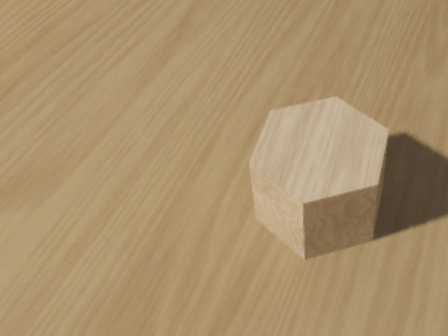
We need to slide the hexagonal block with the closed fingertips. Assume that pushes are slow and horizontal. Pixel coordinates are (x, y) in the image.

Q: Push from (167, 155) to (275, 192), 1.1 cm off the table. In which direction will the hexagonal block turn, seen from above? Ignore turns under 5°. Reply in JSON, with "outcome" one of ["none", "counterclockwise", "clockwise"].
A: {"outcome": "counterclockwise"}

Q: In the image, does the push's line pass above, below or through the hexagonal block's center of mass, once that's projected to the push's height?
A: Below it

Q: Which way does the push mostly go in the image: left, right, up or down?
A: right
